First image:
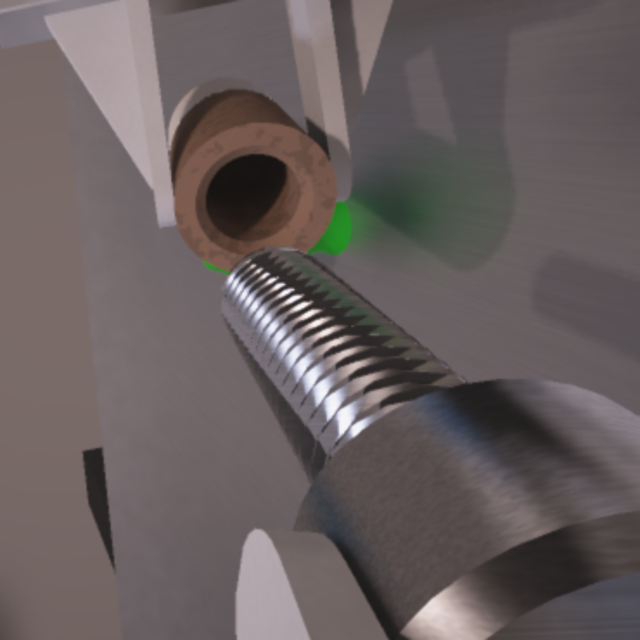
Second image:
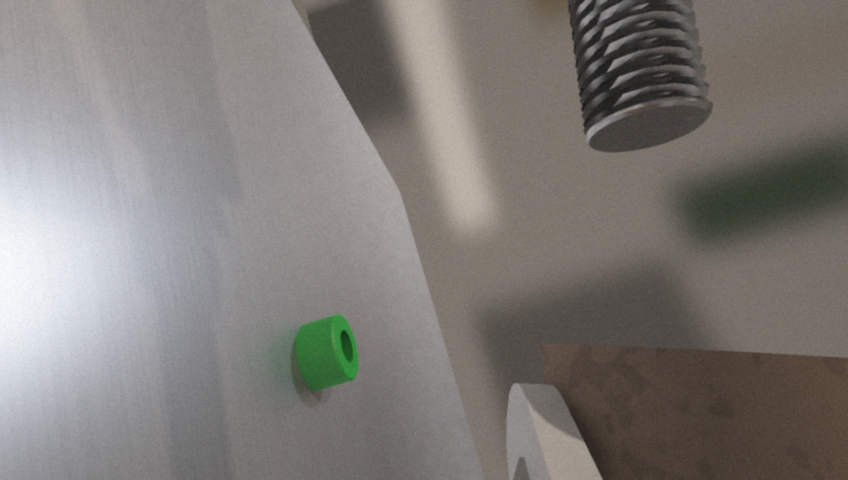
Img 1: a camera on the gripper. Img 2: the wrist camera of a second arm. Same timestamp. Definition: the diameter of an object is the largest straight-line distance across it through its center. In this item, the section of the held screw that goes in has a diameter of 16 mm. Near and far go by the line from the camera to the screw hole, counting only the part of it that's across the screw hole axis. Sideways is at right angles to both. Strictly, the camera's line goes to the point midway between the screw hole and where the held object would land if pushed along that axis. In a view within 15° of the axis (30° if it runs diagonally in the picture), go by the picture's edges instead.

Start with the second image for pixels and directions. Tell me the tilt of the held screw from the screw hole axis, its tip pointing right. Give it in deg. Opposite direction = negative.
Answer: 1

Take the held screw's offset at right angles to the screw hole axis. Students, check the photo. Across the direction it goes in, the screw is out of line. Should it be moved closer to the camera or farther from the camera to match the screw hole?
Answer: Closer

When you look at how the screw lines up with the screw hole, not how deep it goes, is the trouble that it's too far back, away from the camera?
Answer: Yes

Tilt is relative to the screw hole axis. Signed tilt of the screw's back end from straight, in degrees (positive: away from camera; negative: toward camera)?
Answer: -9°
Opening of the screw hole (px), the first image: [253, 202]
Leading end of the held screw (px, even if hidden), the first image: [273, 297]
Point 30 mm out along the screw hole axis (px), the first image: [282, 268]
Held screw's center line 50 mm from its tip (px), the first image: [463, 526]
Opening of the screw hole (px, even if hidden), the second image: [683, 352]
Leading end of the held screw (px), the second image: [644, 132]
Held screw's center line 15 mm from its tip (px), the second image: [630, 37]
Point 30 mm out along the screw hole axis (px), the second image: [651, 113]
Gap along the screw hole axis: 30.0 mm
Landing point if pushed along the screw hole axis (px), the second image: [671, 352]
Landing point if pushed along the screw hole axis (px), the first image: [247, 225]
